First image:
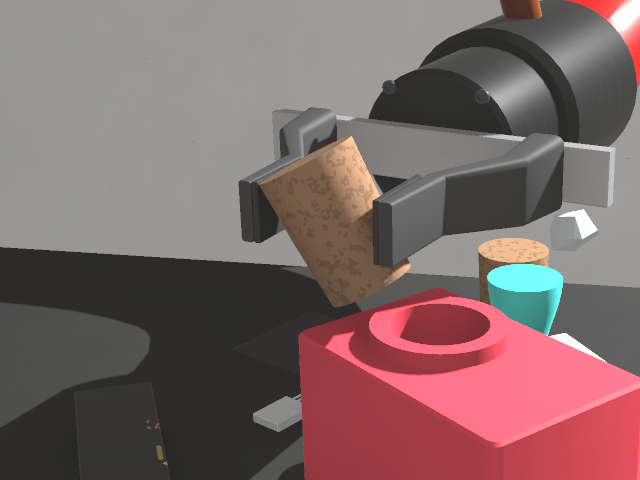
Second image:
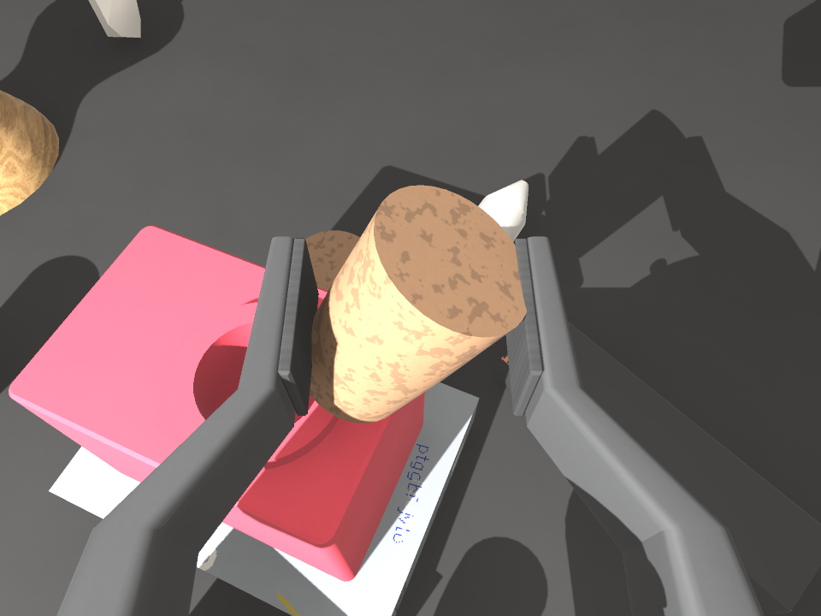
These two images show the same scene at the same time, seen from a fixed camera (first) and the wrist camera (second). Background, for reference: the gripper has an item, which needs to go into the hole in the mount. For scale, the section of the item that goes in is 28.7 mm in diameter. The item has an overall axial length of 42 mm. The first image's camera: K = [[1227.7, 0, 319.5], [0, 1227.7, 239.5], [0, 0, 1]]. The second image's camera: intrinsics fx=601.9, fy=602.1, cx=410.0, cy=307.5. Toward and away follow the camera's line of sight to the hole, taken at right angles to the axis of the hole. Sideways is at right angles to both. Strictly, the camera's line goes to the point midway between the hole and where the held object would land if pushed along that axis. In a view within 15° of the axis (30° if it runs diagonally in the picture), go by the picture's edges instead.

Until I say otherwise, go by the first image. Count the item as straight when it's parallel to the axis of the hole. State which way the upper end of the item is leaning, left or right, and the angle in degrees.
Left, 26.6 degrees
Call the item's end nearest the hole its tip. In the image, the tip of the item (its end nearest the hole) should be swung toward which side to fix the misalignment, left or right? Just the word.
left
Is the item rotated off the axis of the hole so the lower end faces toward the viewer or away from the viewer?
toward
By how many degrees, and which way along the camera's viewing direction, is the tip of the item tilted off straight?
10.5° toward the camera
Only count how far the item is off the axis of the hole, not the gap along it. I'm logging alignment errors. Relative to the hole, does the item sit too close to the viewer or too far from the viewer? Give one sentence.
It sits too far from the viewer.
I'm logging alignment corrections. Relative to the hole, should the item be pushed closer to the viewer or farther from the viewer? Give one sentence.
It should be pushed closer to the viewer.
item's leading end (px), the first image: [371, 285]
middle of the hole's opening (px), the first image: [439, 323]
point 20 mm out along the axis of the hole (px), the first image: [439, 258]
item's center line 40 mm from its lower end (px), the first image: [307, 165]
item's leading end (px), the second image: [354, 366]
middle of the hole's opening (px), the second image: [258, 376]
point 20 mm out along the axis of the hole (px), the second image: [236, 334]
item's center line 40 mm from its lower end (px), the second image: [450, 262]
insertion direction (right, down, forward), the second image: [0.00, 0.52, 0.86]
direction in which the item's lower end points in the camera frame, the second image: [-0.47, 0.51, 0.72]
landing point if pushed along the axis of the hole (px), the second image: [357, 380]
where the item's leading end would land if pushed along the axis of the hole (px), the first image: [371, 308]
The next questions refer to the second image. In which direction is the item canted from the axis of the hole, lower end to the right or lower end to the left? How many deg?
left, 27.4°
